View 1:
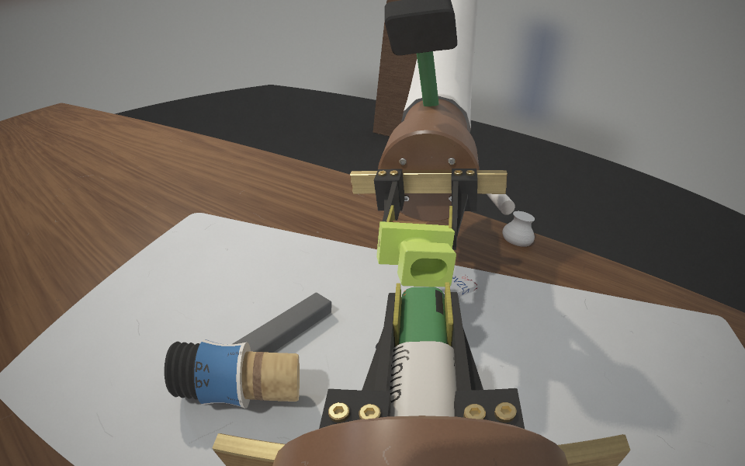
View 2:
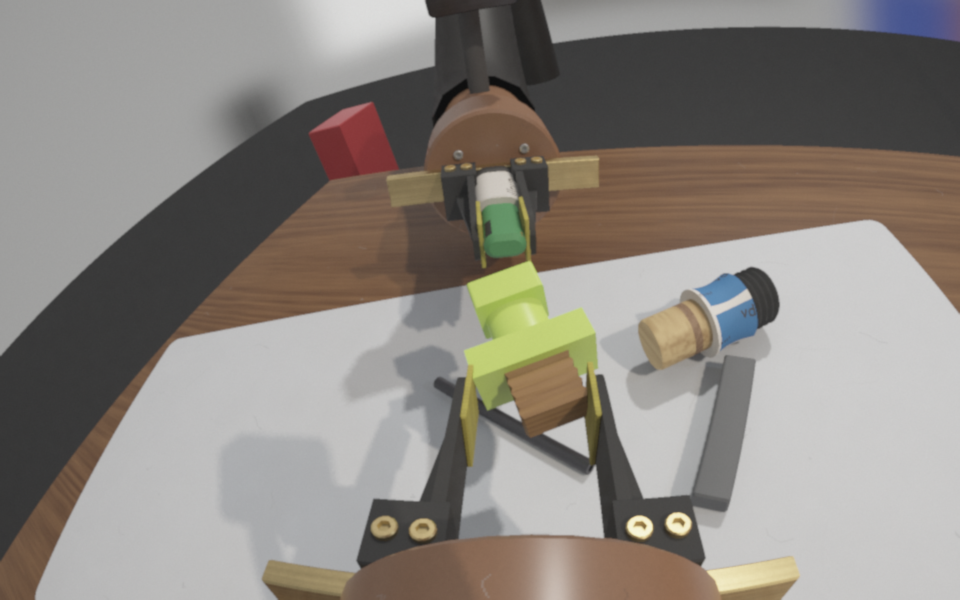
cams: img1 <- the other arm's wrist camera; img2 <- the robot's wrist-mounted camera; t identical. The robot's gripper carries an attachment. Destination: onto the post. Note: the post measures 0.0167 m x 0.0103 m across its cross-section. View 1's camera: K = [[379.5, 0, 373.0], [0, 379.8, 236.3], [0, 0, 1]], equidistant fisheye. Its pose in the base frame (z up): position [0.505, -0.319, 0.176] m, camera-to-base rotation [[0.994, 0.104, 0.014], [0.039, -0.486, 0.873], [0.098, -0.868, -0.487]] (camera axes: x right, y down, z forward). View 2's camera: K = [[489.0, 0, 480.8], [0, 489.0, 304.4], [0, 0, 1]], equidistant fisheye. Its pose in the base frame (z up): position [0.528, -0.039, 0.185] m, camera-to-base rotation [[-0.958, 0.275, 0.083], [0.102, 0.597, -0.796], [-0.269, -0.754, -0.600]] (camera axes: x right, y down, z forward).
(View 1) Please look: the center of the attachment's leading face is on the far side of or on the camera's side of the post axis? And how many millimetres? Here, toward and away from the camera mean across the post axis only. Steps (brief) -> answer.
View 1: leading end at (429, 269), post at (423, 294)
View 2: leading end at (503, 288), post at (505, 248)
Let g be the gap along the axis, d the offset away from view 1's camera, and s the offset to the right in view 1
s ≈ 2.8 mm
In view 1 it looks 10.9 mm out along the axis: 0.63 g - 0.77 d + 0.01 s = 10.9
In view 2 it looks 13.9 mm out along the axis: 0.49 g + 0.87 d - 0.07 s = 13.9
Solving: g = 22.0 mm, d = 3.8 mm
So: Far side, 3.8 mm
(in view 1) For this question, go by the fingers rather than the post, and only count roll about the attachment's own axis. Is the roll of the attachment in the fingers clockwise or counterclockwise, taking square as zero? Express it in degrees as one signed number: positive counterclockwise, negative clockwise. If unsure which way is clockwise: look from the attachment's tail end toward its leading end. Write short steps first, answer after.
Across its leading end, its midline runs from (403, 268) to (454, 270)
Square in the fingers, that would run from (403, 272) to (454, 266)
So it's rolled about 8° counterclockwise
So: 8
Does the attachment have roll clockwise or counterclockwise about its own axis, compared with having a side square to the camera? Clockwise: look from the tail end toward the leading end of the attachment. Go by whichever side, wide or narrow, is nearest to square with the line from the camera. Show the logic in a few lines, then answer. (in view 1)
Across its leading end, its midline runs from (403, 268) to (454, 270)
Square to the camera, that would run from (406, 282) to (452, 256)
So it's rolled about 35° counterclockwise
So: Counterclockwise
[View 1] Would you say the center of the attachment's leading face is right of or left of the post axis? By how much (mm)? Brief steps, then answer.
Leading end at (429, 269), post at (423, 294)
Gap along the axis ≈ 21.9 mm
Pushed straight on, it lands at (430, 301)
Its miss has a component of 7.0 px right
Scale that way ≈ 2.51 px/mm
Offset = 7.0 / 2.51 = 2.8 mm
So: Right, 2.8 mm
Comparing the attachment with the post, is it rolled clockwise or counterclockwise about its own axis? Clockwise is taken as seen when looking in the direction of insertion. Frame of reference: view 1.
Counterclockwise
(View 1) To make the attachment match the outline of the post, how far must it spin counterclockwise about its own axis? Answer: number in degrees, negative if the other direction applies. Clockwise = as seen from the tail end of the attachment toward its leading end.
-10
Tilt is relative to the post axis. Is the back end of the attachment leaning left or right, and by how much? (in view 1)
Left, 12°
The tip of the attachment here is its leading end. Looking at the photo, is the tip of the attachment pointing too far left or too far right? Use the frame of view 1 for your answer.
It's pointing too far right.
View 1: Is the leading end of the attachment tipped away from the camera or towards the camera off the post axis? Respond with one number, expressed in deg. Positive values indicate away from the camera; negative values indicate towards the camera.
-11
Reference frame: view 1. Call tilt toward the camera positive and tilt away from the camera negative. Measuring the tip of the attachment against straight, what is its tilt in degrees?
+11°
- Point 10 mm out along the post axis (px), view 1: (422, 278)
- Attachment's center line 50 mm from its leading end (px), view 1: (409, 234)
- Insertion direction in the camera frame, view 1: [-0.10, 0.51, -0.85]
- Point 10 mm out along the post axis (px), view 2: (507, 261)
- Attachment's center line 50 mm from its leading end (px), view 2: (552, 405)
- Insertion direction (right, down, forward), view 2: [-0.04, -0.58, 0.81]
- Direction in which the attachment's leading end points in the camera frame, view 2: [-0.26, -0.69, 0.67]
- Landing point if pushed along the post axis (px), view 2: (499, 257)
